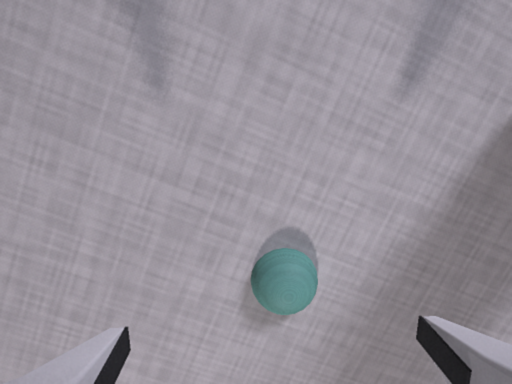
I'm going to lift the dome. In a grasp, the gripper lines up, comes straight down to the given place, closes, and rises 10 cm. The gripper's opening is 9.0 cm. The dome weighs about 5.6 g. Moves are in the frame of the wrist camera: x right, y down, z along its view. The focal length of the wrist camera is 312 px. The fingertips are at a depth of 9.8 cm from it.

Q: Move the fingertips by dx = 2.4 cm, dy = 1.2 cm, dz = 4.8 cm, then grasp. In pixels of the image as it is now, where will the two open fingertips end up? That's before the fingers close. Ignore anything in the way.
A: (223, 316) and (414, 309)

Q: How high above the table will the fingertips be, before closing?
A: 1.2 cm

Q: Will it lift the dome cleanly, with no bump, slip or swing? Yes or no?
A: No

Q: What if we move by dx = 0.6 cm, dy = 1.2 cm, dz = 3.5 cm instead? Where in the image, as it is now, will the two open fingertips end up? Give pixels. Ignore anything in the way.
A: (178, 326) and (388, 318)

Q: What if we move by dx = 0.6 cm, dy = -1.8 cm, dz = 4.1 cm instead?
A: (182, 252) and (383, 247)

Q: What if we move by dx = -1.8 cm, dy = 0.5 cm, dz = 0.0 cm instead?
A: (72, 354) and (361, 342)
